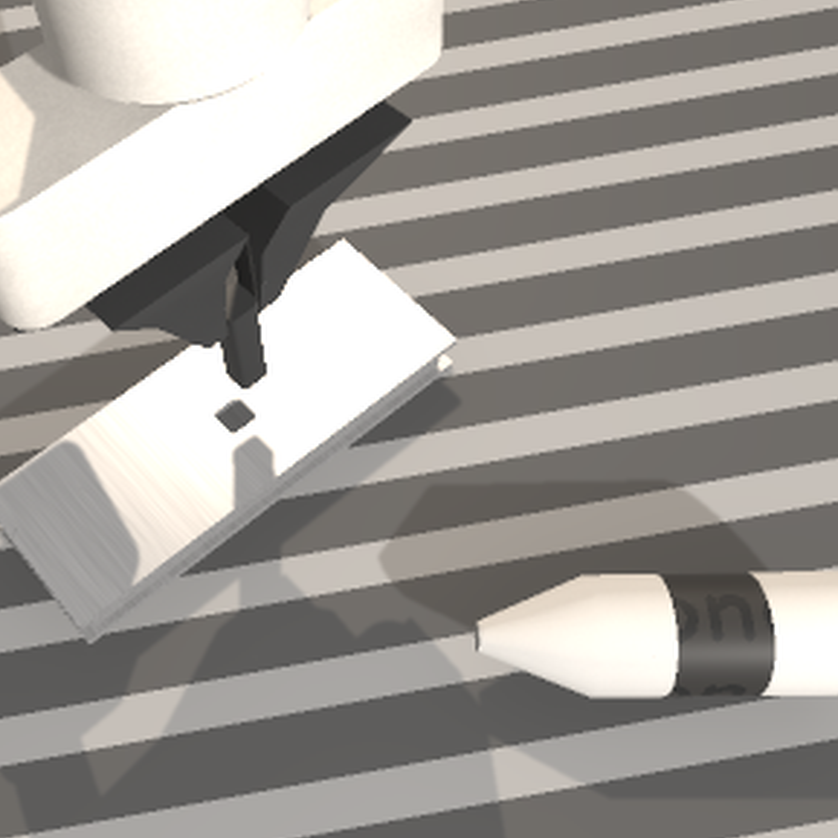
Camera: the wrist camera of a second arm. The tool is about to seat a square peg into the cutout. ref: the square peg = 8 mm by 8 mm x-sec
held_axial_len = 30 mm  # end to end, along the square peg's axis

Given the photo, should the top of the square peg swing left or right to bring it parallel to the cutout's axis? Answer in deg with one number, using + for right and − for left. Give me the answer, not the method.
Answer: 2
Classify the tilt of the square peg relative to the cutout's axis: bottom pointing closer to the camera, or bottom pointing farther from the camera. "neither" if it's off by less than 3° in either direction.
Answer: neither
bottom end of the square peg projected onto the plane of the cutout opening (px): [250, 404]
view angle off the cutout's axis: 31°
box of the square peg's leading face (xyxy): [223, 352, 269, 392]
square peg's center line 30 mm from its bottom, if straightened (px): [238, 298]
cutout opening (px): [234, 415]
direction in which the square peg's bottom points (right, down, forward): [0.10, 0.45, 0.89]
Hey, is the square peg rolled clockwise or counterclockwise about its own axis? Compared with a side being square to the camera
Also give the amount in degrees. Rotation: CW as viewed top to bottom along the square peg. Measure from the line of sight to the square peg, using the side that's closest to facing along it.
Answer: counterclockwise, 31°
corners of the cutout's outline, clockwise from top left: [212, 414], [237, 396], [257, 416], [232, 435]
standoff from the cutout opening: 15 mm
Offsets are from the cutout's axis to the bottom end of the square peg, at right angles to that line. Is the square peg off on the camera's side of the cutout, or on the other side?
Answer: the other side
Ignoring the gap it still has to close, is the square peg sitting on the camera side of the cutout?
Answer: No
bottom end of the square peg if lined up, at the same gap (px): [230, 384]
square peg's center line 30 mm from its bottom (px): [234, 302]
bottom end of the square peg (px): [246, 372]
